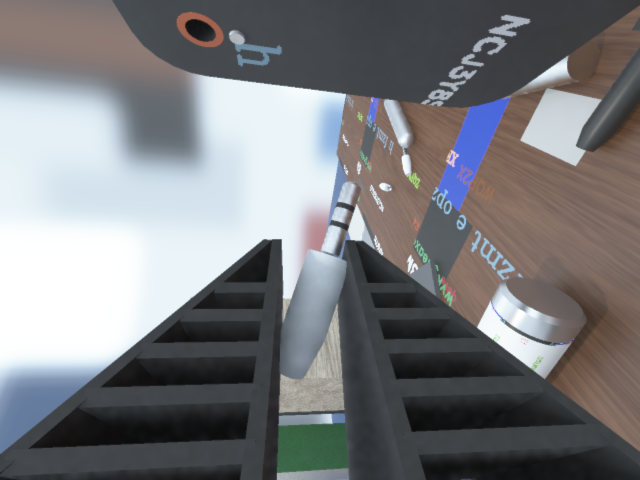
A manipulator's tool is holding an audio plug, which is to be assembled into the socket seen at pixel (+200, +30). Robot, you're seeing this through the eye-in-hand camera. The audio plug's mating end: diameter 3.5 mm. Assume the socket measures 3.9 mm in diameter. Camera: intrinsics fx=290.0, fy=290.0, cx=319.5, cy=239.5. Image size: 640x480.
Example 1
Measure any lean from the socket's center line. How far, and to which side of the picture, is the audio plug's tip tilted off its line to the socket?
17° to the right
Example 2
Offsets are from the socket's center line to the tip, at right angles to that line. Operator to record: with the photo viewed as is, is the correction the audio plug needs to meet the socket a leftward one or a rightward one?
Leftward
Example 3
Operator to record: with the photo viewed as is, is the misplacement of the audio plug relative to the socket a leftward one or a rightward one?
Rightward
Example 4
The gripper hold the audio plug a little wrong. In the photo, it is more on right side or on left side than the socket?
Right side
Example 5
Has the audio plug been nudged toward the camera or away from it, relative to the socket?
Away from it
